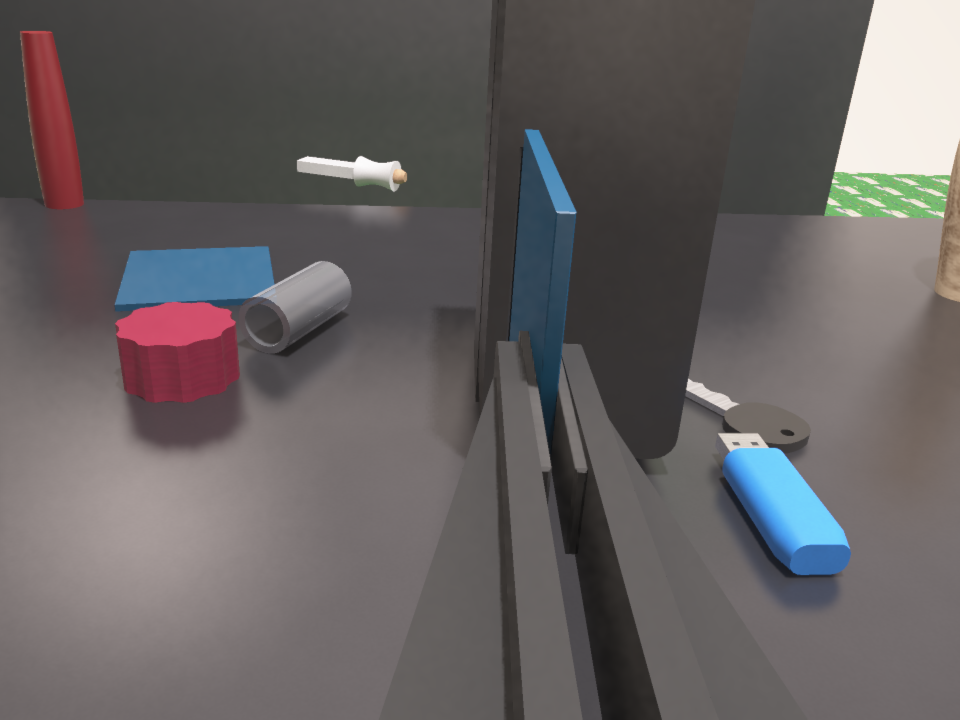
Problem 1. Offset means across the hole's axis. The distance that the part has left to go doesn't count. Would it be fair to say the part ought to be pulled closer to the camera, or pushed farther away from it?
pushed

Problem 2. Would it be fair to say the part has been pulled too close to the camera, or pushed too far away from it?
pulled

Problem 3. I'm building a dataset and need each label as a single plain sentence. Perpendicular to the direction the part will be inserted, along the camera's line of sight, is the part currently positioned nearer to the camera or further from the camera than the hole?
It is positioned nearer to the camera.
